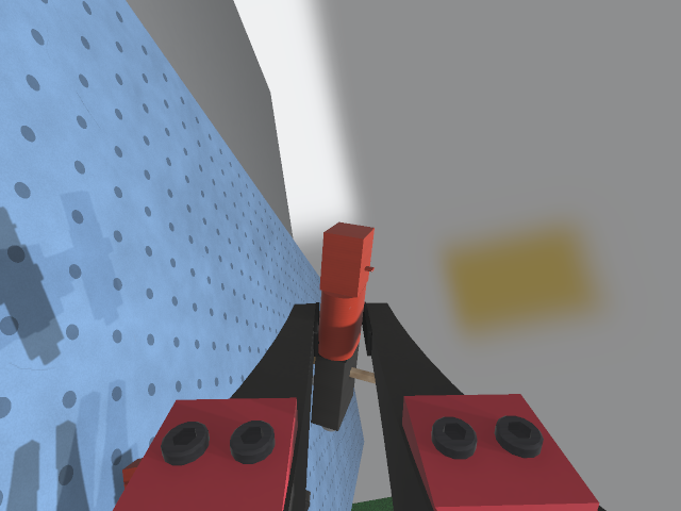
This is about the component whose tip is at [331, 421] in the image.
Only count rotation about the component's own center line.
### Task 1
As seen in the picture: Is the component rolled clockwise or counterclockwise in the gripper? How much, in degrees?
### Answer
19° clockwise
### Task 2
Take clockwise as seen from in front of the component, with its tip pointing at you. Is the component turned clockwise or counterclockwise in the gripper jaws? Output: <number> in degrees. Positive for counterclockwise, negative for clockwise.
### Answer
19
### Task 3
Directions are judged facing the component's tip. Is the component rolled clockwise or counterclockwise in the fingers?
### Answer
counterclockwise
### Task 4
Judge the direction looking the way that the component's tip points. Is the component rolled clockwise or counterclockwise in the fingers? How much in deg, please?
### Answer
19° clockwise
